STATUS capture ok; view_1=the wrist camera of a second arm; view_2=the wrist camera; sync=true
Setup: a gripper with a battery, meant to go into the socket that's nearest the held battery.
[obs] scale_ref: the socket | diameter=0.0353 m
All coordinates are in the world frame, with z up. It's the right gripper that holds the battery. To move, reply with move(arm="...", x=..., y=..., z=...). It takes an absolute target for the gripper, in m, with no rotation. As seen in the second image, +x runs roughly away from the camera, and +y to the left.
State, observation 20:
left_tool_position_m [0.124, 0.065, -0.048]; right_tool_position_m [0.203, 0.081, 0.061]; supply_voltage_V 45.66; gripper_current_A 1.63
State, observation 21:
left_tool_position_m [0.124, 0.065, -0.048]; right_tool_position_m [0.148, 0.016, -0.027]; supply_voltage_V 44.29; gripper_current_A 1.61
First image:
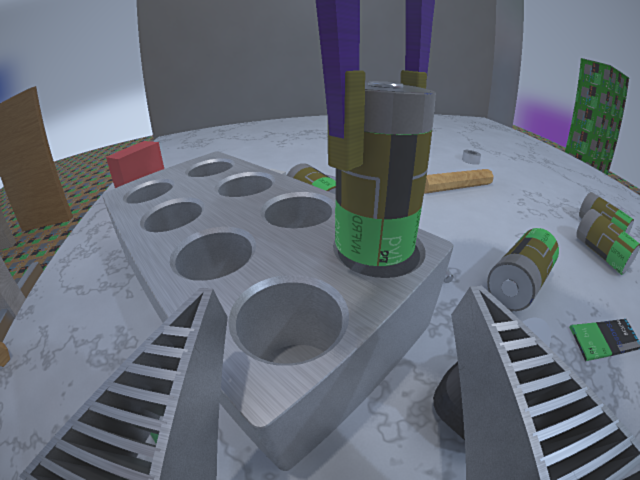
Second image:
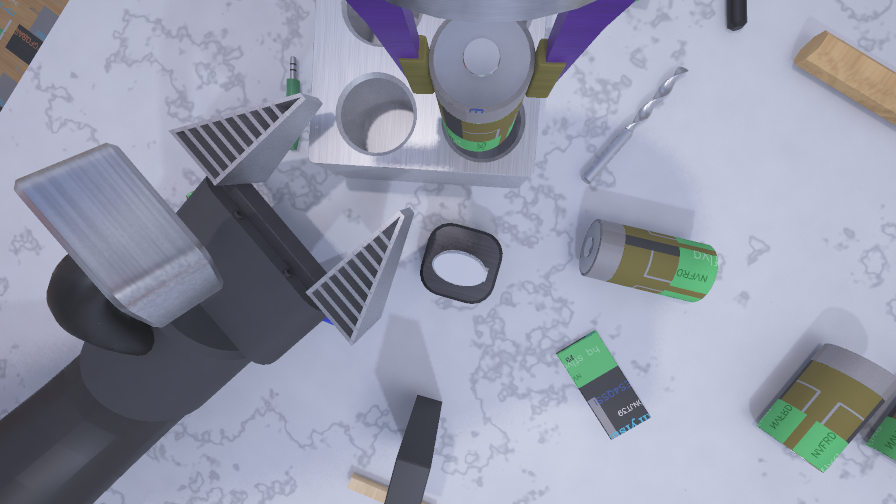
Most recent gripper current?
1.61 A
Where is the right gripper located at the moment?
[0.148, 0.016, -0.027]
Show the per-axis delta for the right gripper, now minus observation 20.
[-0.055, -0.065, -0.088]
